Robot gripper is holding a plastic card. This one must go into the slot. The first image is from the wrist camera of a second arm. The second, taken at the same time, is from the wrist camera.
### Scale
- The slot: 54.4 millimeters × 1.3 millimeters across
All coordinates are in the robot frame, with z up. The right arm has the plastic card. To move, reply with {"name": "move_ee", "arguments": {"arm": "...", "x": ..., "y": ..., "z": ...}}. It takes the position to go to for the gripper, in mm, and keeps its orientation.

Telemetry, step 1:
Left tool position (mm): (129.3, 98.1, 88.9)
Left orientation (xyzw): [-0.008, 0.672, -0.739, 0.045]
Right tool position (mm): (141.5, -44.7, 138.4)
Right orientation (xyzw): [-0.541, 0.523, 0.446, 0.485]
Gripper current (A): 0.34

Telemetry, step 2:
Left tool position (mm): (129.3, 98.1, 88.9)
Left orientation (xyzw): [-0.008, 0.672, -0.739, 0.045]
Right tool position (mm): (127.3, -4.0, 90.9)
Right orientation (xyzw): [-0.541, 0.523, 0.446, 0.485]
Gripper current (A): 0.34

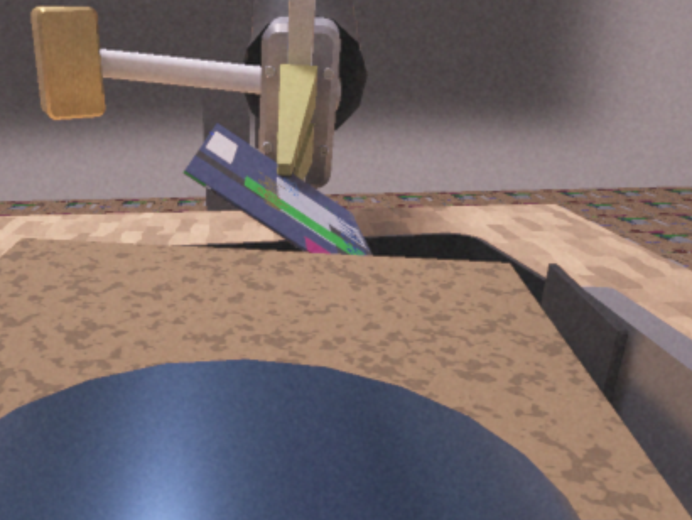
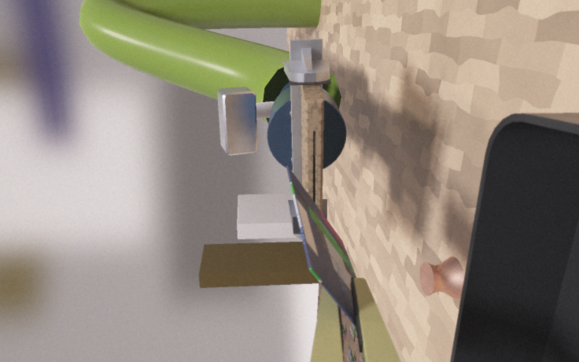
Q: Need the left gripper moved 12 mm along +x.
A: {"name": "move_ee", "arguments": {"arm": "left", "x": 141.3, "y": 98.1, "z": 88.9}}
